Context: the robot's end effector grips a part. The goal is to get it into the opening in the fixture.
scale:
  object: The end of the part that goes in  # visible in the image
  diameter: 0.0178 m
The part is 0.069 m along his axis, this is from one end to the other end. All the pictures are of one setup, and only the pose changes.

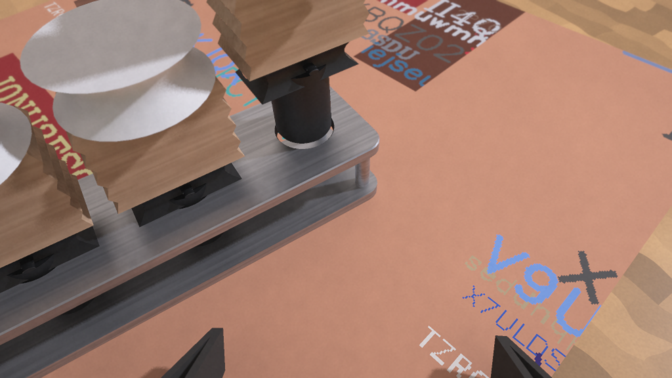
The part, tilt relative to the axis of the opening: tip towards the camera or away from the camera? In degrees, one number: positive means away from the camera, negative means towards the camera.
0
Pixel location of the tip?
(304, 124)
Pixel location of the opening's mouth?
(304, 127)

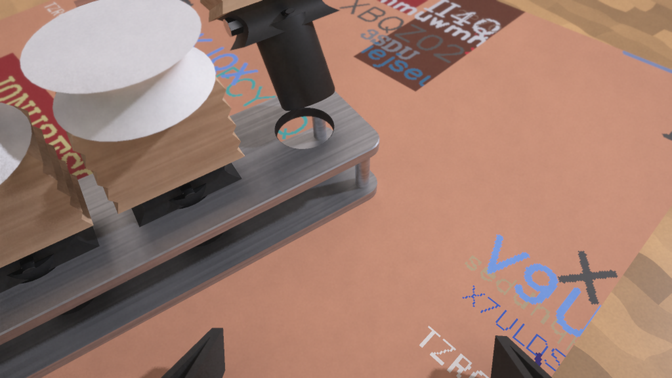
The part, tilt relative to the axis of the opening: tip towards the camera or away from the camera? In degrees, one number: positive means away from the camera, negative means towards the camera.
-29
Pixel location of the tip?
(309, 100)
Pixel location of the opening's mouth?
(304, 127)

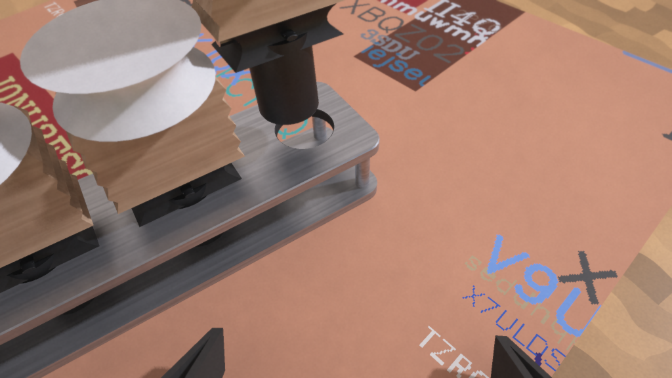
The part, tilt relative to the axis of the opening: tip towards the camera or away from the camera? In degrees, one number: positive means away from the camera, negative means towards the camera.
-5
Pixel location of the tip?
(289, 107)
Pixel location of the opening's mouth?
(304, 127)

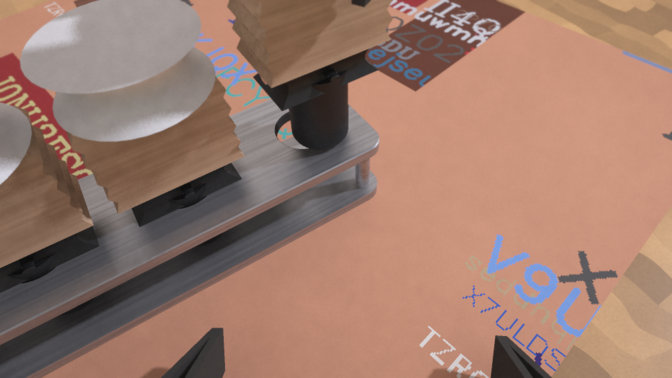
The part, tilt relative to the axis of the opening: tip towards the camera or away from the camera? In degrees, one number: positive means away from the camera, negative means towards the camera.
0
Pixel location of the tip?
(320, 130)
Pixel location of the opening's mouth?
(304, 127)

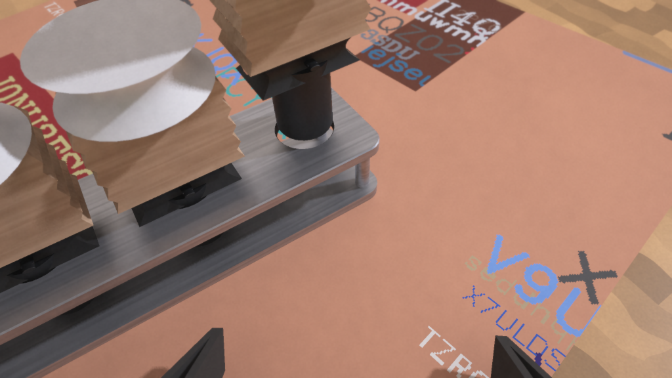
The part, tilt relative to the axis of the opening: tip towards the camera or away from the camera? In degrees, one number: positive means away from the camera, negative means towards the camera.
0
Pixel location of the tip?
(305, 121)
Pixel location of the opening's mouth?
(304, 127)

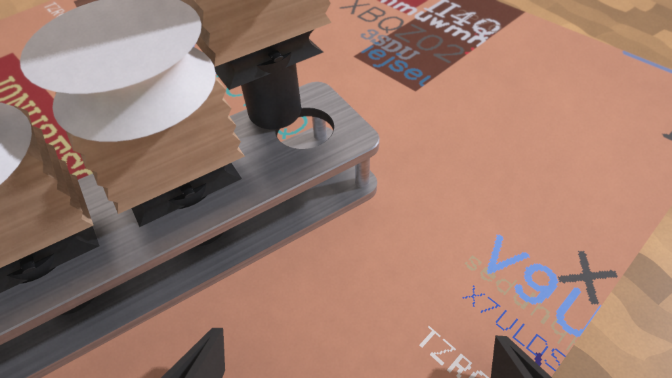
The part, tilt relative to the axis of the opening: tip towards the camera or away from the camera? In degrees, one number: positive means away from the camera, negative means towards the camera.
0
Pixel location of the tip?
(275, 112)
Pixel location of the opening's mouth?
(304, 127)
